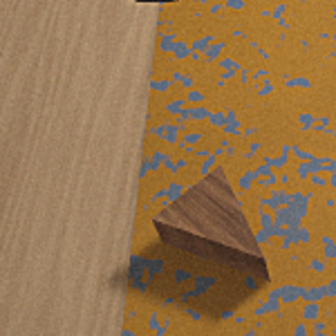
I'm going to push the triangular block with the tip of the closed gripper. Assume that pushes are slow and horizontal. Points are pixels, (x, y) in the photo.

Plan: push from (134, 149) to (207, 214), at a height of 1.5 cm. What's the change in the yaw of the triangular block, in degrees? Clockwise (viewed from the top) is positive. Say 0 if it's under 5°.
0
